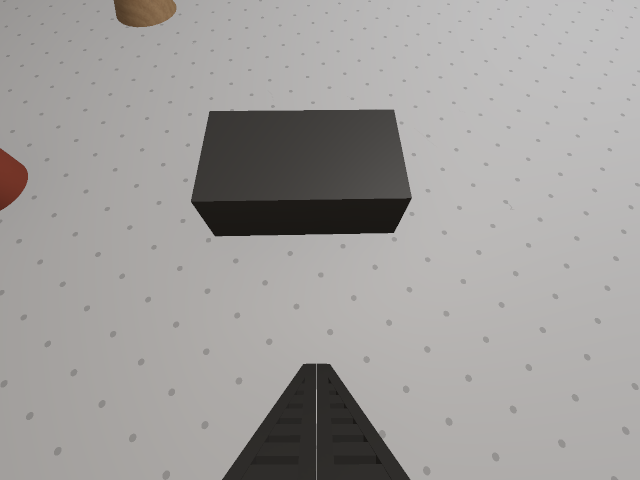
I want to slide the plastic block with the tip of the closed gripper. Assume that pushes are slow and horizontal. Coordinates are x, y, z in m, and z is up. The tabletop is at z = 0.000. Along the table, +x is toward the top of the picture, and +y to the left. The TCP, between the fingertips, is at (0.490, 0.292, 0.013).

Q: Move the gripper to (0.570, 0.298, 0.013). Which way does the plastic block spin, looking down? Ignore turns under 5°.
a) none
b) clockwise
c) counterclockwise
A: a
